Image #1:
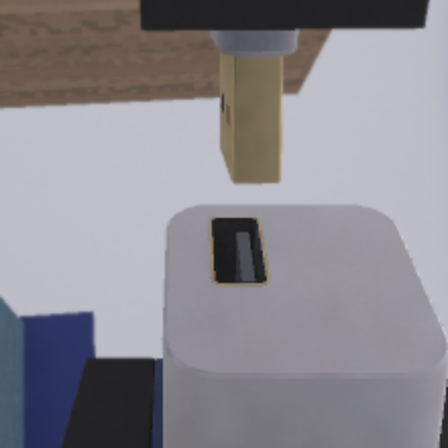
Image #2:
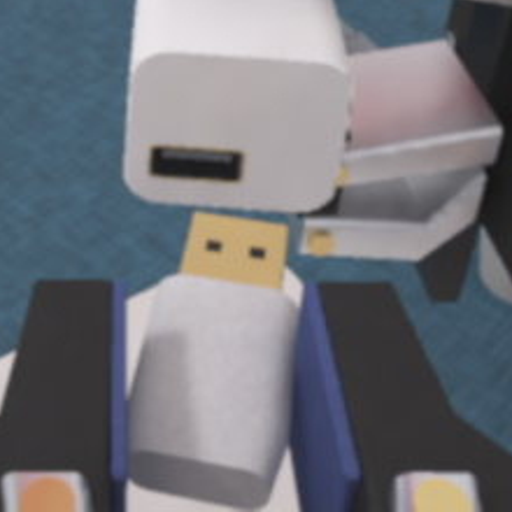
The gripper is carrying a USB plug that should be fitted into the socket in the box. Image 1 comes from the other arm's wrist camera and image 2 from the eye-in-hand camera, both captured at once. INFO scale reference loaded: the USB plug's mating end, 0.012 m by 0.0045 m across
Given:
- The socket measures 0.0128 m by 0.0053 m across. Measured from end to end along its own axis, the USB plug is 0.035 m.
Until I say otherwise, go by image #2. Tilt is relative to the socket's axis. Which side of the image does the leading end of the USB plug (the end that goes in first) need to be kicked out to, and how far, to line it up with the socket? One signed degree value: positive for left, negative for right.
10°
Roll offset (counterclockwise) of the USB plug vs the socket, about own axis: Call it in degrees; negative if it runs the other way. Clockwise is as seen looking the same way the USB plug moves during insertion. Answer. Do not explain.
3
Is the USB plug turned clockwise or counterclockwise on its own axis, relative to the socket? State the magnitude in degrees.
counterclockwise, 3 degrees
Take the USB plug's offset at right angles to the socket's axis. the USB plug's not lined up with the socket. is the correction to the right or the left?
to the left
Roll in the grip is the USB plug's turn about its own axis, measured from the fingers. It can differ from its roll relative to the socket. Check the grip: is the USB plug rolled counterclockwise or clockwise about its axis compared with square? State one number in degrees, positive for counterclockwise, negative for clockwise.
2
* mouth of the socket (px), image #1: [237, 248]
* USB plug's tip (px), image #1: [248, 164]
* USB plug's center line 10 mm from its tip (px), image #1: [249, 63]
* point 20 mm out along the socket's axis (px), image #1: [241, 76]
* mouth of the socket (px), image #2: [196, 163]
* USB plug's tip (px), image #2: [240, 230]
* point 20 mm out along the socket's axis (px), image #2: [197, 271]
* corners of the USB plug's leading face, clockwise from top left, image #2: [194, 210], [289, 224], [286, 251], [193, 237]
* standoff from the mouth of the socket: 12.9 mm
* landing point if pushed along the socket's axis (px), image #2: [236, 164]
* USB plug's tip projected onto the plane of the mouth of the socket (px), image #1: [244, 278]
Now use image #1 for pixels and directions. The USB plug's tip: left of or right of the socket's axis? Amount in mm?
right, 0.9 mm
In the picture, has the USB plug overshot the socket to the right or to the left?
It has overshot to the right.
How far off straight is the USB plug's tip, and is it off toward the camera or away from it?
10°, toward the camera
